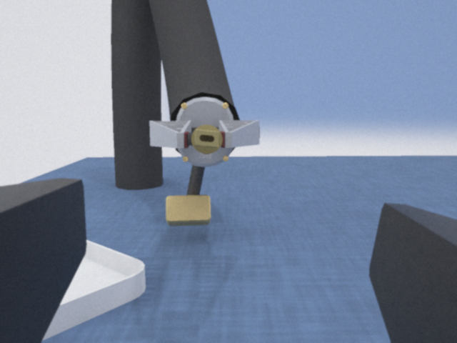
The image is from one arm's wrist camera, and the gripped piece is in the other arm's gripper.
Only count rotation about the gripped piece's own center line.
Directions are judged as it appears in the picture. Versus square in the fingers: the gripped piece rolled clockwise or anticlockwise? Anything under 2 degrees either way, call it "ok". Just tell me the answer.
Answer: Clockwise
